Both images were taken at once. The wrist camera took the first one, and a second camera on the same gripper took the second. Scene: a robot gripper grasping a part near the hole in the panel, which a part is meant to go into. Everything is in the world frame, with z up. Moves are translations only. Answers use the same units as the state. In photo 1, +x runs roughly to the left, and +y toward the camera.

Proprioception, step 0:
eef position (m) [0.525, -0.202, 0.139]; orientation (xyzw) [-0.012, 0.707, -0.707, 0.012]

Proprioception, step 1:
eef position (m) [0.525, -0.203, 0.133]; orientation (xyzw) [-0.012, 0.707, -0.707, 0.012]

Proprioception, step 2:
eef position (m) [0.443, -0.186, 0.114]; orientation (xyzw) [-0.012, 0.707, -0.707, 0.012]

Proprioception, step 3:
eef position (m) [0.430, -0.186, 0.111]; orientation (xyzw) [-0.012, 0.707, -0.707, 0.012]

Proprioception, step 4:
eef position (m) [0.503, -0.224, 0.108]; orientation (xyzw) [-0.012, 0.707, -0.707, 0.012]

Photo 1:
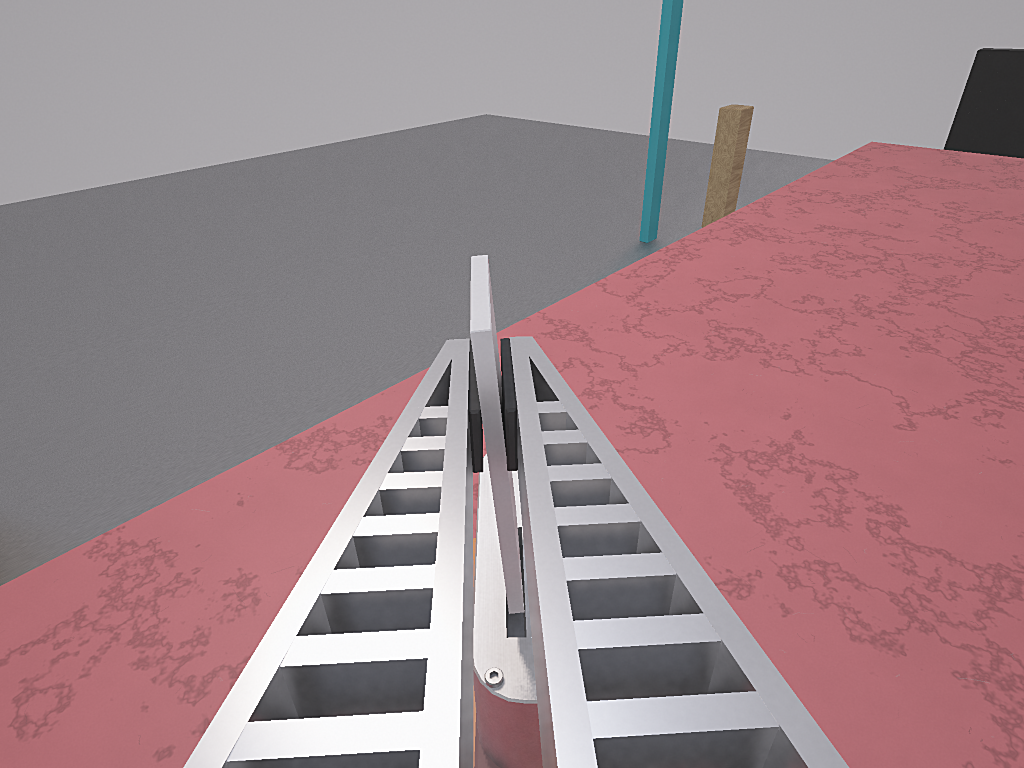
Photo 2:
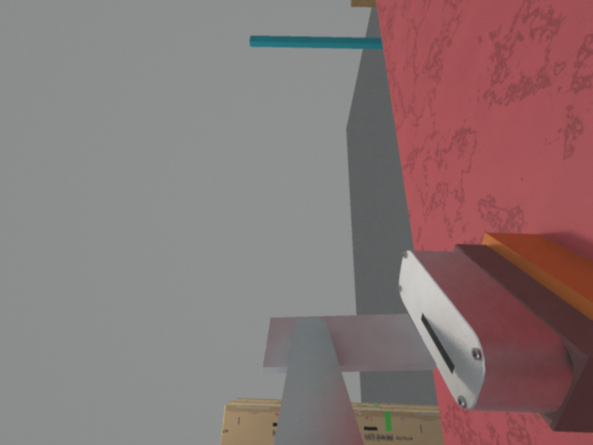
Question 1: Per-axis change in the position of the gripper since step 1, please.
[-0.022, -0.021, -0.025]
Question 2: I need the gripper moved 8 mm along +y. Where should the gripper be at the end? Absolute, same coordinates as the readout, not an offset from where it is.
[0.503, -0.216, 0.108]
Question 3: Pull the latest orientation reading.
[-0.012, 0.707, -0.707, 0.012]
